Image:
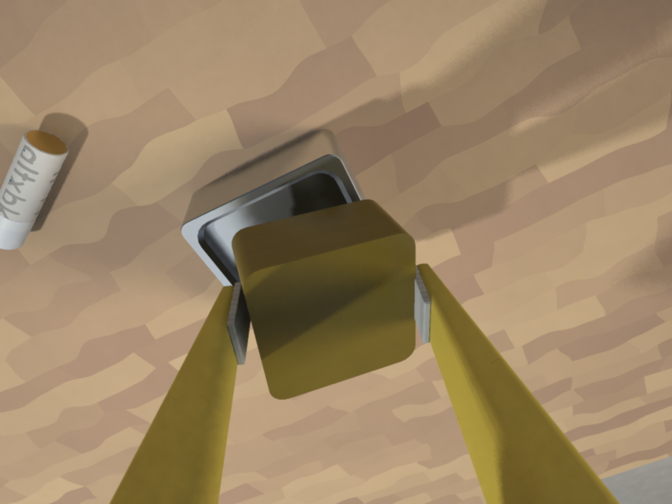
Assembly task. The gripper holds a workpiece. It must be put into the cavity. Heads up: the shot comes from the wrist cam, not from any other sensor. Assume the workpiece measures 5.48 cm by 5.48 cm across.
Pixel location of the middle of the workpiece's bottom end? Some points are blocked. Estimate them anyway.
[316, 277]
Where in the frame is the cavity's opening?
[296, 256]
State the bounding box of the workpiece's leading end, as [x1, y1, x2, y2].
[227, 195, 385, 351]
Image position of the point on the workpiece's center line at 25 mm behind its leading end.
[337, 316]
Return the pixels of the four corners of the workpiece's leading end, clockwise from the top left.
[227, 231], [379, 195], [385, 313], [258, 351]
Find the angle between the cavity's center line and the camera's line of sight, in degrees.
36°
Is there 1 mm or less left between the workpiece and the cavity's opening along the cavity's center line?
No
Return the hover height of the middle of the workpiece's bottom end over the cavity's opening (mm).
13.4 mm
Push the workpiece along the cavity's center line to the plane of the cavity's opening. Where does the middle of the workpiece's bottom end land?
[314, 256]
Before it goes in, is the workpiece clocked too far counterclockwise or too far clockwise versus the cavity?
clockwise
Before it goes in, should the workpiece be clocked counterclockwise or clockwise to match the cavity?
counterclockwise
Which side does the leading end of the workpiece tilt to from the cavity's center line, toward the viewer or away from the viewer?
Away
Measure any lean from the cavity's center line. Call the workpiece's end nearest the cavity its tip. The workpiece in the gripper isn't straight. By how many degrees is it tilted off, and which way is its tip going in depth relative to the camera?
5°, tip away from the camera
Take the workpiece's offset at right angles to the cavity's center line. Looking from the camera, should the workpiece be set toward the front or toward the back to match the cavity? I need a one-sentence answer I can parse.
It should be set toward the front.
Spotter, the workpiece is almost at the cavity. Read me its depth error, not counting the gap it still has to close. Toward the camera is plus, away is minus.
-0.8 mm
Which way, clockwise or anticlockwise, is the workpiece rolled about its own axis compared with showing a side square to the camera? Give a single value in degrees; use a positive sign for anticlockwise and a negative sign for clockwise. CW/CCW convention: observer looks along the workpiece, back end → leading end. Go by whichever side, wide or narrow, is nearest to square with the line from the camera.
-16
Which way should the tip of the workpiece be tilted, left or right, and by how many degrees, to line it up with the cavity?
Right, 13 degrees
